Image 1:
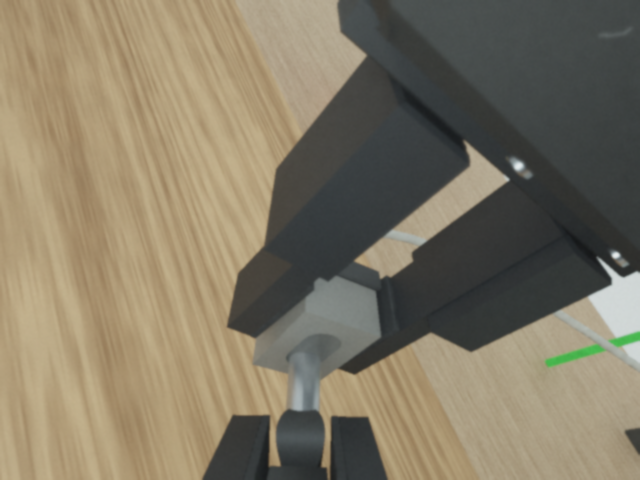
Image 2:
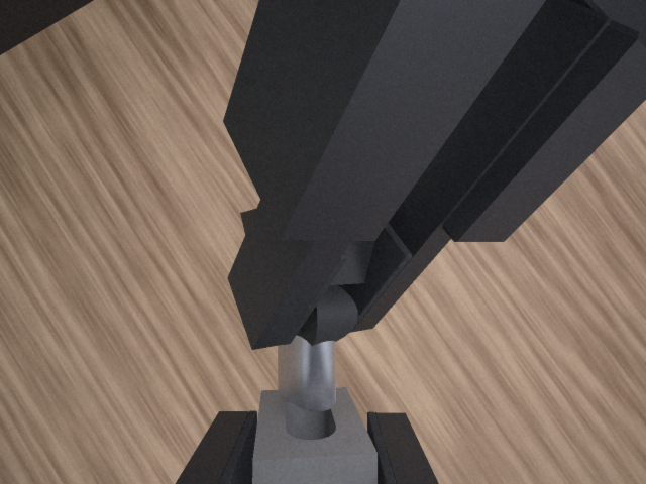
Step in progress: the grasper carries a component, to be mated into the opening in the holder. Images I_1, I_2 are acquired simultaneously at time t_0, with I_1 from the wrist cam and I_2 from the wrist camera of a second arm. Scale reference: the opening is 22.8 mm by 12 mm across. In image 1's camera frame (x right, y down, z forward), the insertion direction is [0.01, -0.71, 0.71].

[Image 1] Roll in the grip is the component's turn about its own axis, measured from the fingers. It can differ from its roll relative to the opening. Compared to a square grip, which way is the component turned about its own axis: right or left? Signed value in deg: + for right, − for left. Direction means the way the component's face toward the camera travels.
0

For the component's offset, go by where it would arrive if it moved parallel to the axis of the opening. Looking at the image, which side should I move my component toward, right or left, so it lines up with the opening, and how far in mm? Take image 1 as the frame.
Right, 2.3 mm

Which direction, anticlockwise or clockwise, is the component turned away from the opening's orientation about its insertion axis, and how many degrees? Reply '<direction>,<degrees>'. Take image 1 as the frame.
anticlockwise,29

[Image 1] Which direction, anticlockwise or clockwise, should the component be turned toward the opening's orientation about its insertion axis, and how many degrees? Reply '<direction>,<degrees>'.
clockwise,29

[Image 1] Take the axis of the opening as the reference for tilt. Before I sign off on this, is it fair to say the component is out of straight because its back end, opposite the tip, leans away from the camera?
Yes

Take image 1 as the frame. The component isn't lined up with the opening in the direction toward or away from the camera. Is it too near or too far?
Too far

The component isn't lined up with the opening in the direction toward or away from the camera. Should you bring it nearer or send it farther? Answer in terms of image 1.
Nearer
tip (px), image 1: (305, 365)
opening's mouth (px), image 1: (312, 351)
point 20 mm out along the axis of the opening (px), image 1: (311, 418)
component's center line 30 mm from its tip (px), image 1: (299, 475)
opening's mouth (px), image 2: (309, 416)
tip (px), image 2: (305, 398)
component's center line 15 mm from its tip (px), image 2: (305, 342)
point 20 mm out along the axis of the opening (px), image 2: (309, 337)
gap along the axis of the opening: 2.2 mm
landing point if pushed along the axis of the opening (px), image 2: (305, 406)
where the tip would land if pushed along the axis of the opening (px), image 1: (305, 359)
